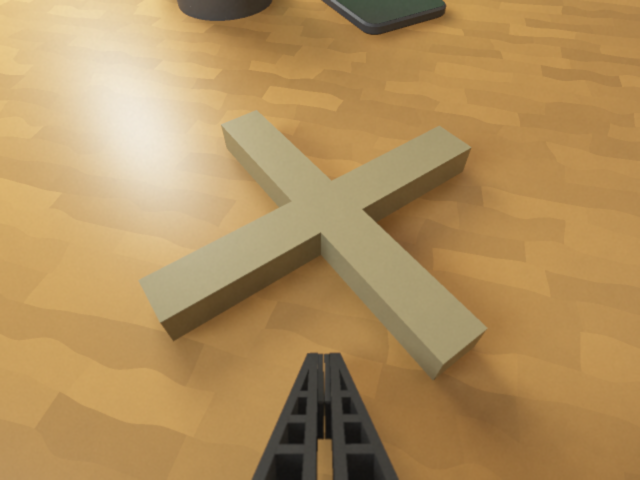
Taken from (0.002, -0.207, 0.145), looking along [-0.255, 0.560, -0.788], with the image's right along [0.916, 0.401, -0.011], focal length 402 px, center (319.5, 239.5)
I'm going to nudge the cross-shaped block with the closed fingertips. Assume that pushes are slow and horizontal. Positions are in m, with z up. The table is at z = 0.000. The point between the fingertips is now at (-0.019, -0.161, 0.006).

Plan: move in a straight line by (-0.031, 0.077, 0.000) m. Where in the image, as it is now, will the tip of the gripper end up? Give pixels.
(327, 197)

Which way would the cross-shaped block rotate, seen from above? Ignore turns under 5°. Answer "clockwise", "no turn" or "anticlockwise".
no turn
